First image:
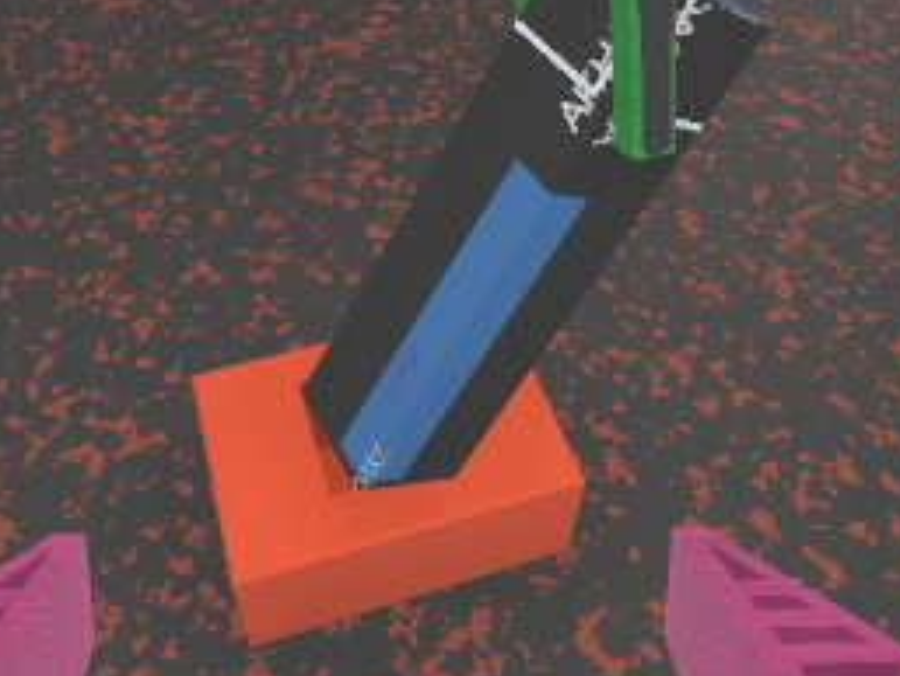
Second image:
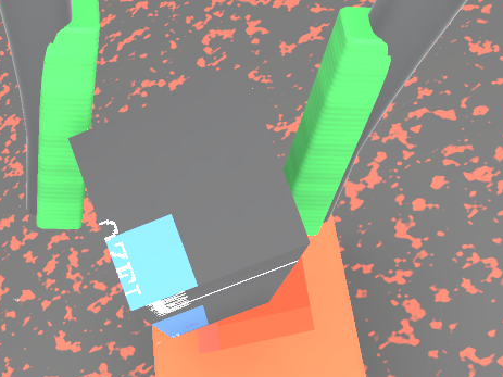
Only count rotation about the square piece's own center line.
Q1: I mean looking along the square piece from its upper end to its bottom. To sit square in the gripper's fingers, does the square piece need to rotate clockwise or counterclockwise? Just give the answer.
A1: clockwise
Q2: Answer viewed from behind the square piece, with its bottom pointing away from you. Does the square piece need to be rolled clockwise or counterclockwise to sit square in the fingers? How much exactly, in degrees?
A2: clockwise, 21°
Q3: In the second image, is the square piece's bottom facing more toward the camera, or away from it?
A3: away
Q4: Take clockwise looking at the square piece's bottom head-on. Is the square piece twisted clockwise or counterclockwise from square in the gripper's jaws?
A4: clockwise
